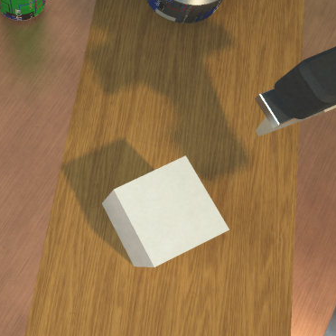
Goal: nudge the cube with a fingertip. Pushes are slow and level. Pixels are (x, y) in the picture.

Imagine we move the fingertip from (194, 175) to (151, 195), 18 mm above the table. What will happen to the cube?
It slides, and turns counterclockwise by about 25° (seen from above).
